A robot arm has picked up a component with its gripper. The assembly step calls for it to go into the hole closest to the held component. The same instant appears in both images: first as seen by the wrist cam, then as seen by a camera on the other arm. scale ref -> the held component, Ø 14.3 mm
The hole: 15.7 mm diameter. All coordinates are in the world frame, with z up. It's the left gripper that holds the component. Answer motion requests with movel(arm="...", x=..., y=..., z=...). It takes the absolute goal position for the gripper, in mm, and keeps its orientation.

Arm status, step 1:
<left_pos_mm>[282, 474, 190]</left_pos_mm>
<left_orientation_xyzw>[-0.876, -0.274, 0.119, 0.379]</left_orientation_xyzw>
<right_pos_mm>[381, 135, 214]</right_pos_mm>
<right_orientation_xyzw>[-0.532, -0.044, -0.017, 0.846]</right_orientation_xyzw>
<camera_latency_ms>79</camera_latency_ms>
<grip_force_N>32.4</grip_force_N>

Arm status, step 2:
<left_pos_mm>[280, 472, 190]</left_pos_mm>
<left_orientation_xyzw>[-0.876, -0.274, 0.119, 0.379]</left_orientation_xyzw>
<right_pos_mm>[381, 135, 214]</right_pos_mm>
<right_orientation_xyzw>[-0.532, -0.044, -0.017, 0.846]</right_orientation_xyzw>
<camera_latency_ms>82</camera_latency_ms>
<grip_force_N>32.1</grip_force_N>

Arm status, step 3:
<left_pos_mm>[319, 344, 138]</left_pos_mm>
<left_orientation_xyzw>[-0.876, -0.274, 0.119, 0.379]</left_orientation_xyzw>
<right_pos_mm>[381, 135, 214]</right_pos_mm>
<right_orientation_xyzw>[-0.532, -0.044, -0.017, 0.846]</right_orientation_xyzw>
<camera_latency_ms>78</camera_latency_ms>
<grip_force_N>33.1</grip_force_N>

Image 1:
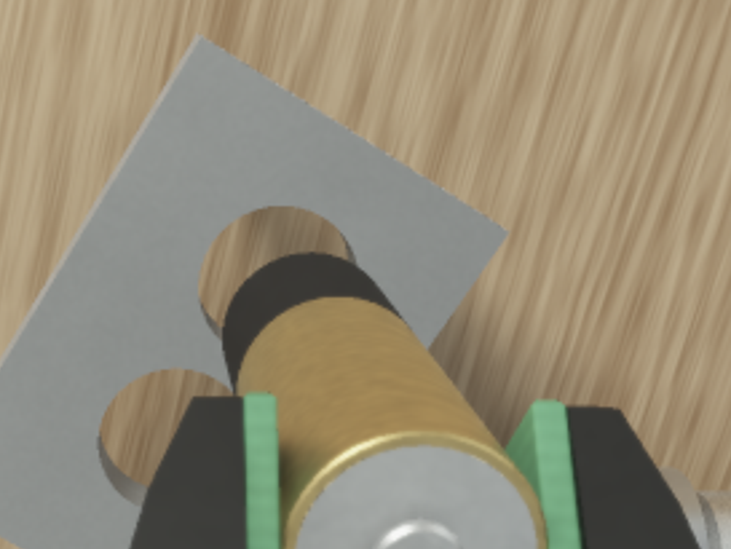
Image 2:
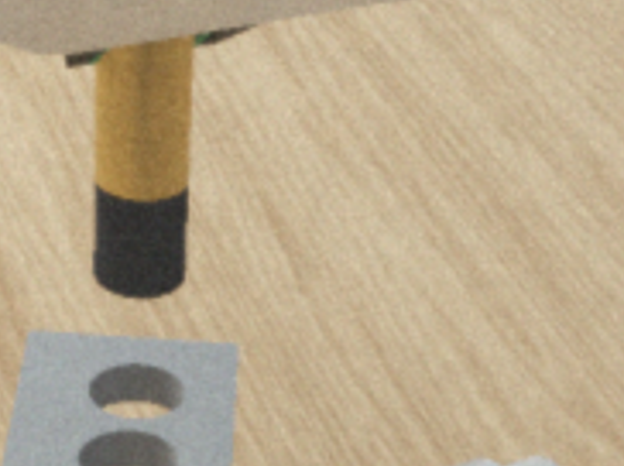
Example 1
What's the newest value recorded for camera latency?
78 ms

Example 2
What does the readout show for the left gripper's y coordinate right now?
344 mm

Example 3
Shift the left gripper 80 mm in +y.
movel(arm="left", x=319, y=424, z=138)
